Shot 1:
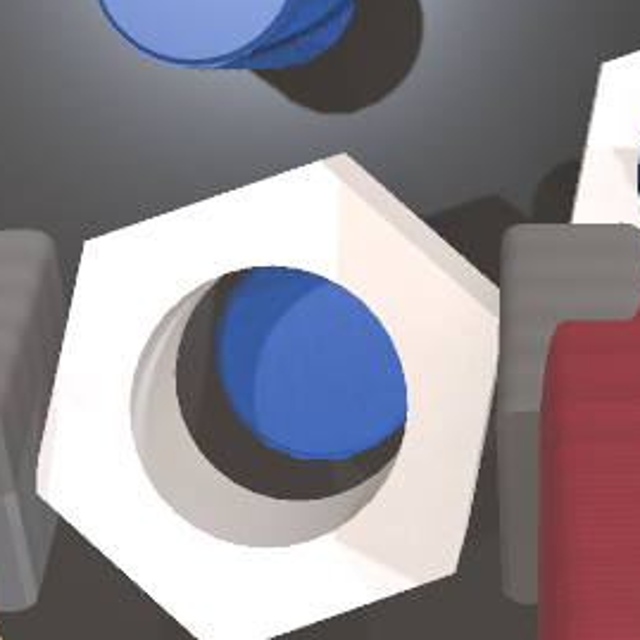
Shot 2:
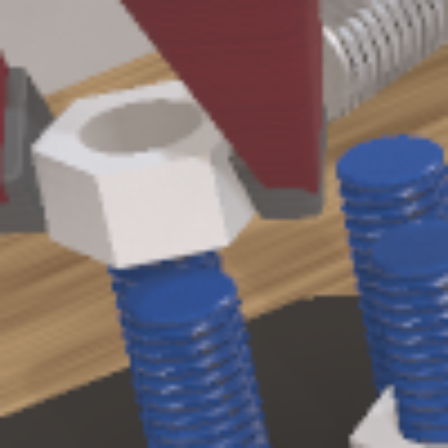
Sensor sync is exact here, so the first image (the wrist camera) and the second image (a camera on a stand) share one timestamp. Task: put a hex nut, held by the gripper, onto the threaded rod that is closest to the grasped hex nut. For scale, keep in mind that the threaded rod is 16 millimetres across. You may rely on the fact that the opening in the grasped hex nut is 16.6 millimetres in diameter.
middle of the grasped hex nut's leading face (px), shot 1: (300, 373)
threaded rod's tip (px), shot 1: (323, 350)
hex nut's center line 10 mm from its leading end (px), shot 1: (277, 396)
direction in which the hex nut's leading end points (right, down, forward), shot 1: [0.00, 0.09, 1.00]
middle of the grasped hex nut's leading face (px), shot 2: (161, 219)
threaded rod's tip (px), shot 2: (178, 292)
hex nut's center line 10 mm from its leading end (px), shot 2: (146, 151)
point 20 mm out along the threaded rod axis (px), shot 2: (150, 157)
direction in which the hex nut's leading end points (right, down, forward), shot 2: [0.08, 0.82, 0.56]
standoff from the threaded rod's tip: 10.9 mm
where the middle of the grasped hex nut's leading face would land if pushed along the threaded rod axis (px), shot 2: (177, 292)
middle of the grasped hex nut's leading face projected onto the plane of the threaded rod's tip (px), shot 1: (320, 351)
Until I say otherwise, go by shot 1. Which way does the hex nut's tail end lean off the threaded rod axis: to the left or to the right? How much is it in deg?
left, 0.6 degrees
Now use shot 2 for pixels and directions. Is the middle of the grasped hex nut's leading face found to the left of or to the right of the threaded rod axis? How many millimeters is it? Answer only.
left, 0.2 mm
